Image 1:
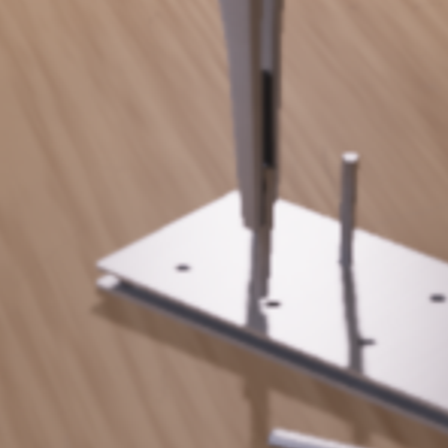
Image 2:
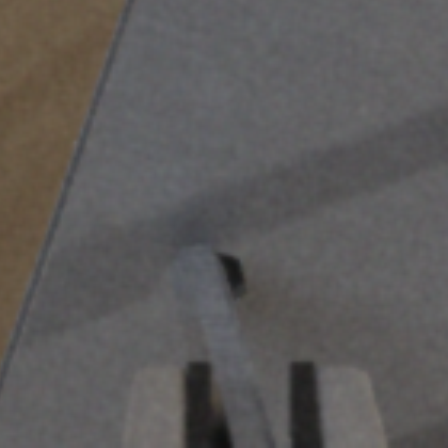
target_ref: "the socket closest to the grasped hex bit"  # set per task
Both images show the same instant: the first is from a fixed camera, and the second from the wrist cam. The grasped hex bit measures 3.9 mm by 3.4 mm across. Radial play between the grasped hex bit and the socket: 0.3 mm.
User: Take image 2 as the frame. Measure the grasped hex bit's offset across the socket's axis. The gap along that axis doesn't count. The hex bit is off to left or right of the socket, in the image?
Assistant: Left
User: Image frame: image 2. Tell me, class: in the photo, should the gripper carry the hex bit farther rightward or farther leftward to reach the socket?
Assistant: It should carry it farther rightward.
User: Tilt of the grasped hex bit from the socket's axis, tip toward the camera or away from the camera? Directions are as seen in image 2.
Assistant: Toward
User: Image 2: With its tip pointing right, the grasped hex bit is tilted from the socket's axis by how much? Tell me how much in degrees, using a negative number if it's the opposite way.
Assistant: -4
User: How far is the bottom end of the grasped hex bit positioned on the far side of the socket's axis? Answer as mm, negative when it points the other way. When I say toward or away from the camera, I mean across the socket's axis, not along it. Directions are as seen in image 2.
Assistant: -2.4
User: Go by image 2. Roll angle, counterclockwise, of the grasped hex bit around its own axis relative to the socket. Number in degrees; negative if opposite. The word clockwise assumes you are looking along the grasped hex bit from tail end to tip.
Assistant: 19
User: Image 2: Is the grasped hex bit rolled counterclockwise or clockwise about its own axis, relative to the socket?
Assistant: Counterclockwise
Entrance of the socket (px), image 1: (273, 304)
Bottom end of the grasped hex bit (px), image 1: (262, 297)
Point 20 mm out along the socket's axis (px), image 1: (275, 224)
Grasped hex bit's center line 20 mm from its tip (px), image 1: (267, 215)
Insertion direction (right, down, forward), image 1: [-0.06, 0.83, 0.55]
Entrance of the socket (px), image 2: (215, 282)
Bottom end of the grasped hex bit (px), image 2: (196, 267)
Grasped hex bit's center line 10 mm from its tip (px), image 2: (216, 345)
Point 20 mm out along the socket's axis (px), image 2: (241, 445)
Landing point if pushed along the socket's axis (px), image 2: (193, 252)
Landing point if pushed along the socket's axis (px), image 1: (261, 305)
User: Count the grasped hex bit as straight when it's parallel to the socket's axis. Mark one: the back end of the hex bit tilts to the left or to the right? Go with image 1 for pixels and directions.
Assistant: right
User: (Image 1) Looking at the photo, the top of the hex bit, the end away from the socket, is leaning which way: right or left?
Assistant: right
